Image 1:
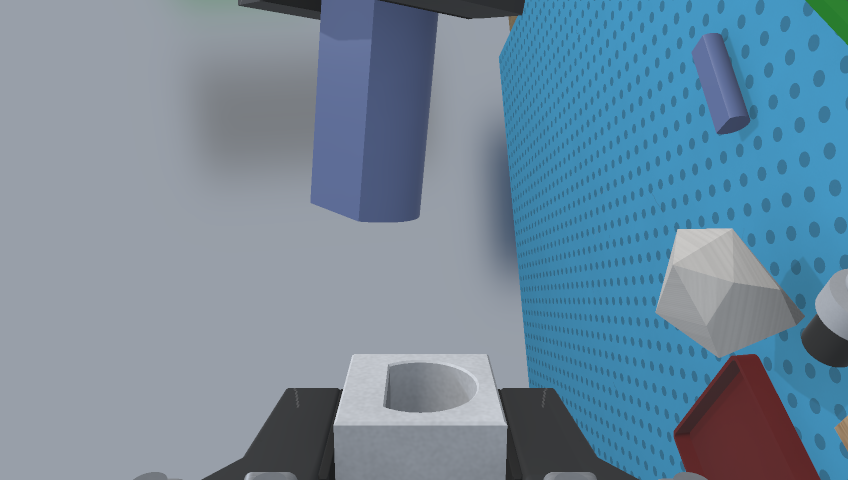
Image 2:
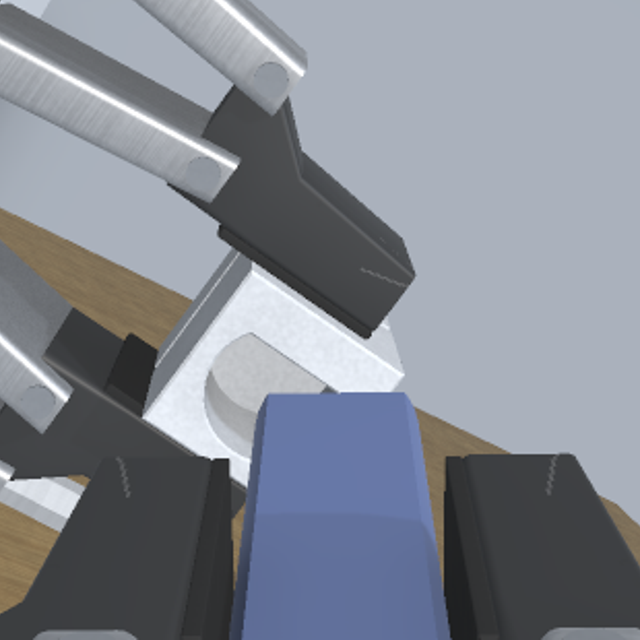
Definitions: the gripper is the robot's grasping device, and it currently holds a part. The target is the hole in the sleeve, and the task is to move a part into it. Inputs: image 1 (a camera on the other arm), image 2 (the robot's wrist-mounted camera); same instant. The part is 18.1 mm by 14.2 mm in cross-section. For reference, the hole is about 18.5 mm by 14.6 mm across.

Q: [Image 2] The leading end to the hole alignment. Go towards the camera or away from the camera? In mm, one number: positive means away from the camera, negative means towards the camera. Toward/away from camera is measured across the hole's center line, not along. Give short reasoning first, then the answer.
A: Image 2: leading end at [336, 436], hole at [273, 398]
Image 1: leading end at [362, 210], hole at [420, 383]
Let g be the gap along the axis, d the offset away from image 2's camera, and s the offset to the right in image 2
s ≈ 7.2 mm
In image 2 it looks 4.3 mm out along the axis: 0.36 g + 0.93 d - 0.05 s = 4.3
In image 1 it looks 26.3 mm out along the axis: 0.9 g + 0.28 d + 0.33 s = 26.3
Solving: g = 28.4 mm, d = -6.0 mm
Answer: 6.0
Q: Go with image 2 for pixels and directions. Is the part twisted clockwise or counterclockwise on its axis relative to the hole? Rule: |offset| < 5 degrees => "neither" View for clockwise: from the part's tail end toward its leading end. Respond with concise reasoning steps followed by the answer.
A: Across its leading end, its midline runs from [254, 437] to [419, 435]
Matched to the hole, that would run from [270, 391] to [402, 480]
So it's rolled about 37° counterclockwise
Answer: Counterclockwise
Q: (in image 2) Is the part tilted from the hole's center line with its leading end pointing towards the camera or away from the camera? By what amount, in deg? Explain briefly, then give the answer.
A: If it were straight, the part would be seen about 23° from end-on
It's seen about 27° from end-on
Its tail end leans 27 - 23 = 4° away from the camera, so its leading end points towards the camera
Answer: Towards, 4 degrees
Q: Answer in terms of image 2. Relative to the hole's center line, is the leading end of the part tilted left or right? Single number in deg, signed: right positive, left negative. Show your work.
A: Leading end at [336, 436]
30 mm back along its center line: [338, 597]
If it were straight, that would be at [356, 572]
The difference has a component of 18.7 px left
At about 11.52 px/mm, that's 18.7 / 11.52 = 1.6 mm
Its tail end leans asin(1.6 / 30) = 3° that way, so its leading end points right
Answer: 3
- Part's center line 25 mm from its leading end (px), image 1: [374, 44]
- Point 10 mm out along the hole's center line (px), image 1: [420, 325]
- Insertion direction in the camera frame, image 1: [0.00, 0.98, 0.21]
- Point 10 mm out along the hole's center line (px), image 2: [273, 427]
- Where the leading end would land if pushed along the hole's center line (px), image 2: [325, 351]
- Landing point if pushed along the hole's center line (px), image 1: [365, 379]
